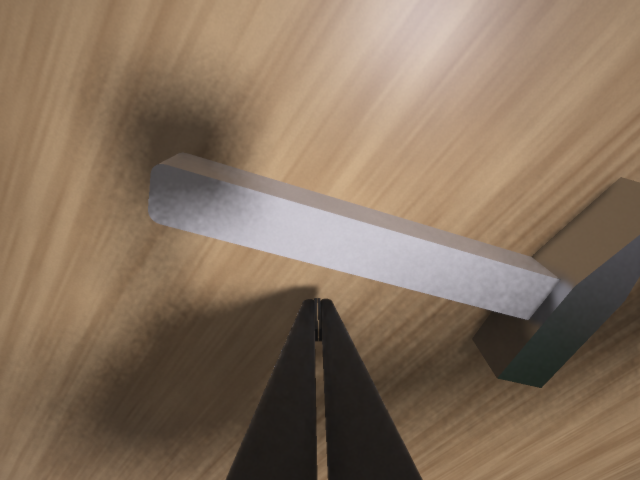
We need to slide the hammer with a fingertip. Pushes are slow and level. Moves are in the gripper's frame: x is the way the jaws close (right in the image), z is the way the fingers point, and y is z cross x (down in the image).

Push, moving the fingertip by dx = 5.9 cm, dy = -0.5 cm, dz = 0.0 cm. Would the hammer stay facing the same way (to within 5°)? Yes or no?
No

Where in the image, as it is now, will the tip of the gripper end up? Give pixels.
[463, 289]

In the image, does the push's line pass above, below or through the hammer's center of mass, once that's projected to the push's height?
Above it

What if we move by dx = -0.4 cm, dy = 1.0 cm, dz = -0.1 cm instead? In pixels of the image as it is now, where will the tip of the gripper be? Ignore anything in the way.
[309, 324]

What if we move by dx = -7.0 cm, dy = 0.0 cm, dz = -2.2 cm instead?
[112, 352]
